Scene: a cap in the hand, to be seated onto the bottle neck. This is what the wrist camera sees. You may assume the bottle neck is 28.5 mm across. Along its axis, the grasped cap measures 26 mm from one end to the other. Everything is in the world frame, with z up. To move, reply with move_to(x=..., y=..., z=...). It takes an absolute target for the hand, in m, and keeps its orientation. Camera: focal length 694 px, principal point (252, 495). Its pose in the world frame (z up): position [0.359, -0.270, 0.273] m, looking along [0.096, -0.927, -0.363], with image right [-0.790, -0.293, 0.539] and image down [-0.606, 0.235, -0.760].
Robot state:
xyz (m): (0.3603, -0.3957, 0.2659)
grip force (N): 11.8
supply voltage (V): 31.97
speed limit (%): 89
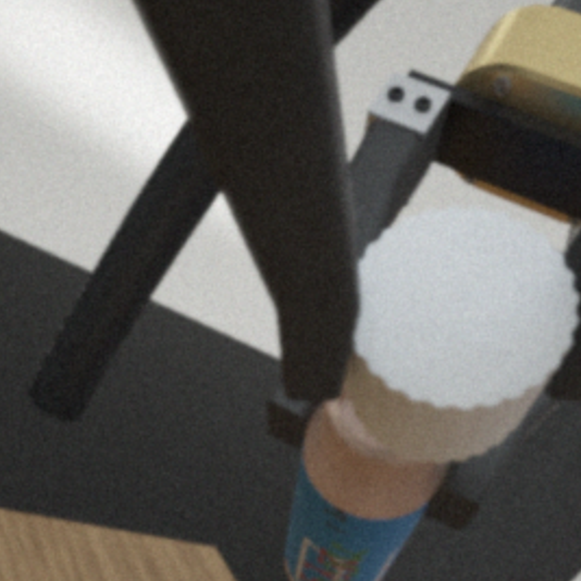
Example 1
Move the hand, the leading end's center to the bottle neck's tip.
move_to(x=0.3640, y=-0.4138, z=0.2544)

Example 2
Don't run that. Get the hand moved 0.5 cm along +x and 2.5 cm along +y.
move_to(x=0.3653, y=-0.3707, z=0.2659)
